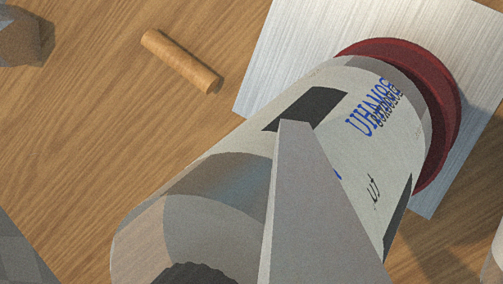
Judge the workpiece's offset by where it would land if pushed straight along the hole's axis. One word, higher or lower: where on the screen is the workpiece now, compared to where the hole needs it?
higher
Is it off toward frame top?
Yes
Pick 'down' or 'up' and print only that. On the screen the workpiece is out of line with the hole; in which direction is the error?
up
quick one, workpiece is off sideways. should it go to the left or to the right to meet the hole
to the right
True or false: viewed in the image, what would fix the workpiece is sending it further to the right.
True
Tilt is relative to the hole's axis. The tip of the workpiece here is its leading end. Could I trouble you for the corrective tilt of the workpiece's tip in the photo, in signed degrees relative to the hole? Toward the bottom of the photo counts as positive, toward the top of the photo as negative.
+5°
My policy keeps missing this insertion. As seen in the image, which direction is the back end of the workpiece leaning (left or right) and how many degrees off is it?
Left, 2 degrees
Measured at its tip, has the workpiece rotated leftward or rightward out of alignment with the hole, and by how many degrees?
Rightward, 2°
